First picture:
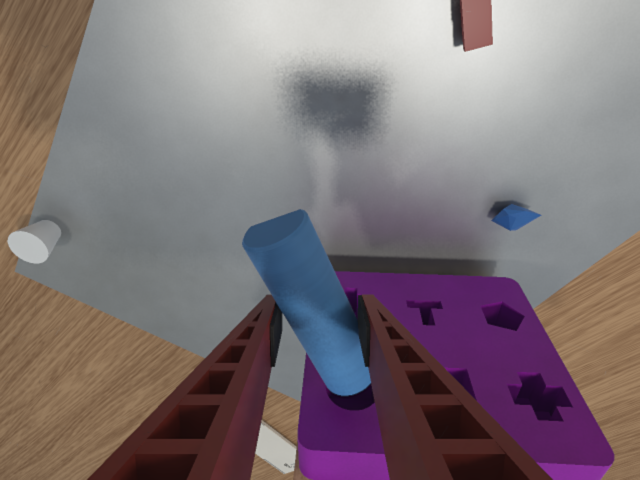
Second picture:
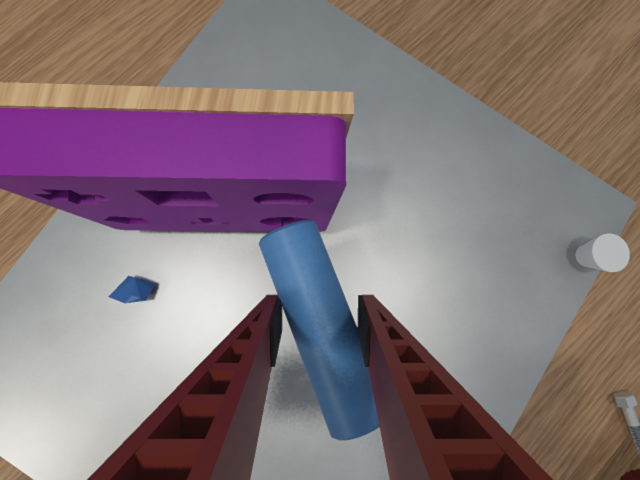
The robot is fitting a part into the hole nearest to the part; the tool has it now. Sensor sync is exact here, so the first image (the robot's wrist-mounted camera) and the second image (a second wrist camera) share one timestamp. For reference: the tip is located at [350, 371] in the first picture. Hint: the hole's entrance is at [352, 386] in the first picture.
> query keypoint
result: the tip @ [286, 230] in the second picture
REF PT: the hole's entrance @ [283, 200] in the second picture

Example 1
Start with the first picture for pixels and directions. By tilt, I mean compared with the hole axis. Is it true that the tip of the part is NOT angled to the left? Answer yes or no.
yes
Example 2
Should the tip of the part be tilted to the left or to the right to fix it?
The tip should be tilted to the left.
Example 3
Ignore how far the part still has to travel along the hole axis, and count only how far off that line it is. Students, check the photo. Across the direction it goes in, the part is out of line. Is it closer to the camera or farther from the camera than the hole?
Closer
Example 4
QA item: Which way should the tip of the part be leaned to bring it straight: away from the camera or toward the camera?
The tip should be leaned 3° toward the camera.
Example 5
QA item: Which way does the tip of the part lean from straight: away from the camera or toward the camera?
The tip leans 3° away from the camera.
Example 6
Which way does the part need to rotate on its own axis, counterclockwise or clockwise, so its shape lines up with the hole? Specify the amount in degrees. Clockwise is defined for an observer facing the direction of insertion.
Clockwise, 3 deg
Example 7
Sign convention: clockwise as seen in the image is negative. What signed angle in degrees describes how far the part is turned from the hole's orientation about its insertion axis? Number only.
3
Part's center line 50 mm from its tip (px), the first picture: [299, 275]
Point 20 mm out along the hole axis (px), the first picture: [354, 352]
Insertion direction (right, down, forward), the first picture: [0.00, 0.84, 0.55]
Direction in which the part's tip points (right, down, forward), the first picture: [0.37, 0.78, 0.51]
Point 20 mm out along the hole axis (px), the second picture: [283, 255]
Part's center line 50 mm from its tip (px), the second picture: [339, 368]
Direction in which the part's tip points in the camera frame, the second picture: [-0.37, -0.92, 0.12]
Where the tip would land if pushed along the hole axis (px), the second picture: [286, 199]
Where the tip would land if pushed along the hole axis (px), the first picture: [349, 390]
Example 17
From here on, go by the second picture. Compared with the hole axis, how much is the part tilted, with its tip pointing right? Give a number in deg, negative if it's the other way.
-21
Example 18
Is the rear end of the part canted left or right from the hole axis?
Right
